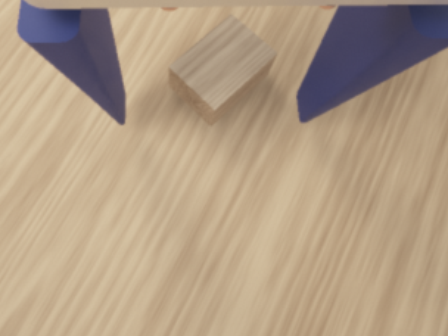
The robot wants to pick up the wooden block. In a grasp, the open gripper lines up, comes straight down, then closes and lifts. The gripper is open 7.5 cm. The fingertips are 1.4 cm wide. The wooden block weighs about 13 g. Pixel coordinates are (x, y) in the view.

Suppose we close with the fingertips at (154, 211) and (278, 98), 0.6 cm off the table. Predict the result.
The fingers miss it, and close on air.
